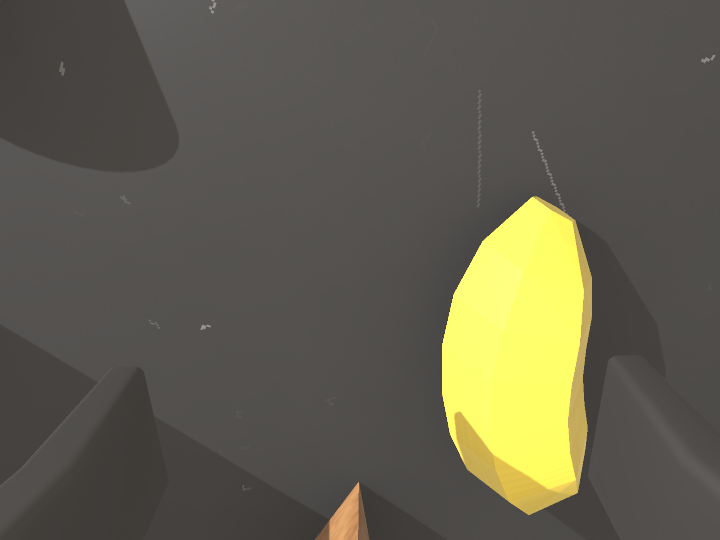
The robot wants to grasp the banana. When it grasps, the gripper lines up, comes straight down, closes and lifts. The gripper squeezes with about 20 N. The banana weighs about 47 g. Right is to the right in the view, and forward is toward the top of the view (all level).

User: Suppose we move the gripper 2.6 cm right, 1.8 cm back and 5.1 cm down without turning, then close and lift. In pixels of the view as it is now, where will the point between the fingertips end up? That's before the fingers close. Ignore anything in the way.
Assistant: (477, 343)

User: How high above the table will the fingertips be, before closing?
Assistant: 1.2 cm

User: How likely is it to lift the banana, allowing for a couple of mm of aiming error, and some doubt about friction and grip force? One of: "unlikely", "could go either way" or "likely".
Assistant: likely

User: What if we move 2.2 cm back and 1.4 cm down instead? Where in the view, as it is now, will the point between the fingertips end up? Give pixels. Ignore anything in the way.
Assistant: (372, 468)
